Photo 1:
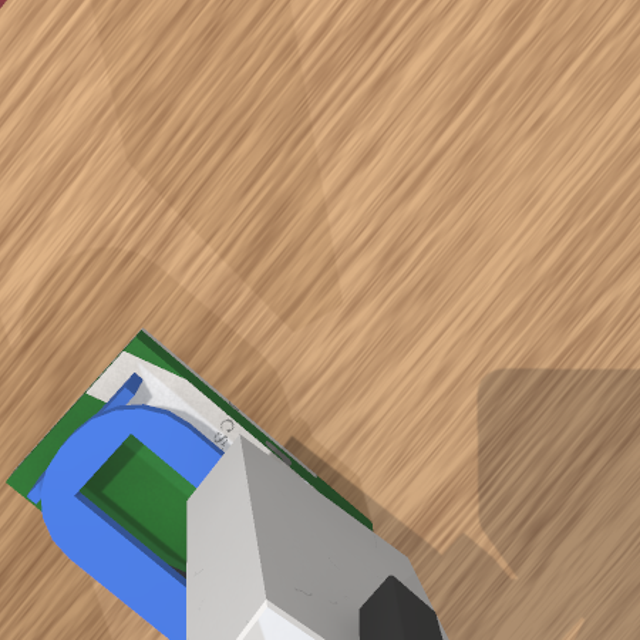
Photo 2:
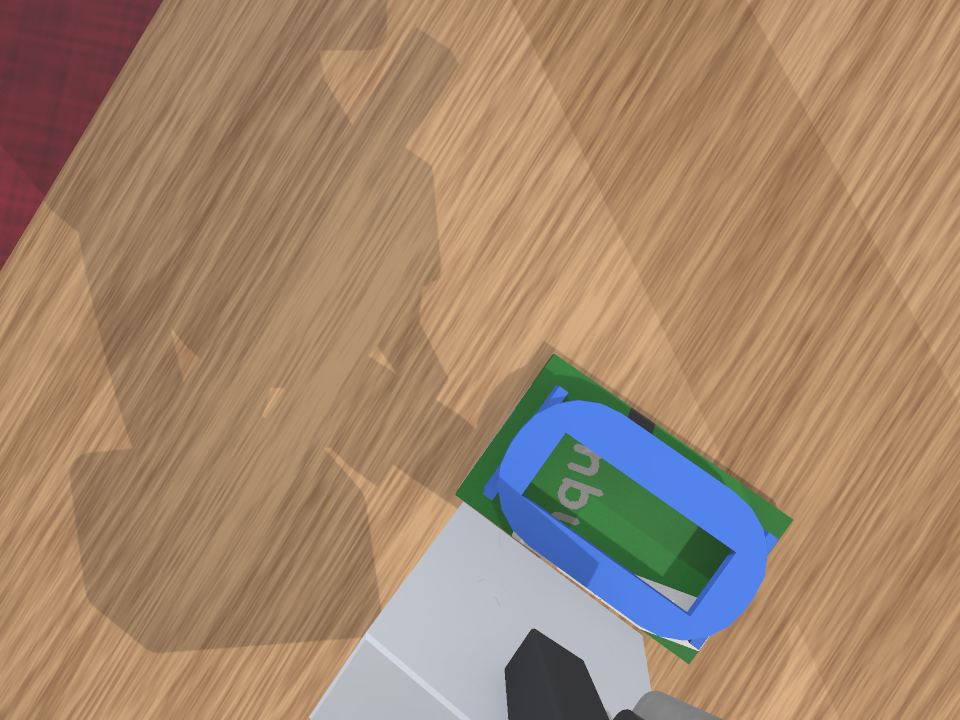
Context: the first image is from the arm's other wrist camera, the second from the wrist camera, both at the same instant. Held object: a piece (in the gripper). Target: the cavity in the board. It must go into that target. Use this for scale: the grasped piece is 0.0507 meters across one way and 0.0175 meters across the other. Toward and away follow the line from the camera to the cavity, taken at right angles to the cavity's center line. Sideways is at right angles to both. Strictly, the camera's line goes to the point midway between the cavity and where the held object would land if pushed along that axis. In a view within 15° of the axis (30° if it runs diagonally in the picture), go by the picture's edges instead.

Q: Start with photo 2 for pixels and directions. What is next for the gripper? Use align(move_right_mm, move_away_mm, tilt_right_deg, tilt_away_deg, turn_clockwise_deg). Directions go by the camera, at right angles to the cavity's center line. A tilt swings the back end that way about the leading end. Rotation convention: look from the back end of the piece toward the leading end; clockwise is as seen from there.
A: align(29.2, -2.8, 11, -1, 1)
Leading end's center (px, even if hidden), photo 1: (301, 528)
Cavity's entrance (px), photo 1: (187, 535)
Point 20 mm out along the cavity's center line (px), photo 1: (169, 600)
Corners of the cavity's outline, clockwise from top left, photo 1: (130, 433), (299, 573), (242, 634), (74, 496)
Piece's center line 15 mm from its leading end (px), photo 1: (313, 574)
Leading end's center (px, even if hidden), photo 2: (529, 591)
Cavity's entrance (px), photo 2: (627, 523)
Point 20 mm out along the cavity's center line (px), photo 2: (650, 554)
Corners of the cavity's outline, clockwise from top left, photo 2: (565, 432), (736, 552), (690, 616), (521, 495)
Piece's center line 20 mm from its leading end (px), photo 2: (516, 647)
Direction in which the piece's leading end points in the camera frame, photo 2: [0.23, -0.06, 0.97]
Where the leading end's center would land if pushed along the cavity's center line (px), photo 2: (527, 570)
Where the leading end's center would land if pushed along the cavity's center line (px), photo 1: (302, 495)

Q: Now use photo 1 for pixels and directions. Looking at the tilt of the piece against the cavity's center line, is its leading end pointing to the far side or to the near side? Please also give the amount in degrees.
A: 5.0° to the far side

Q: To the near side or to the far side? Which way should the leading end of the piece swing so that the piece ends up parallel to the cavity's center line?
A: Near side

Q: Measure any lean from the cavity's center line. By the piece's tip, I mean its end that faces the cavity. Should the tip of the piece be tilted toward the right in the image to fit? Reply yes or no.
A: yes

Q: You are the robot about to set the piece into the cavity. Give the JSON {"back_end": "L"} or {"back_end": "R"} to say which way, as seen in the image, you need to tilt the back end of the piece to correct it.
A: {"back_end": "L"}
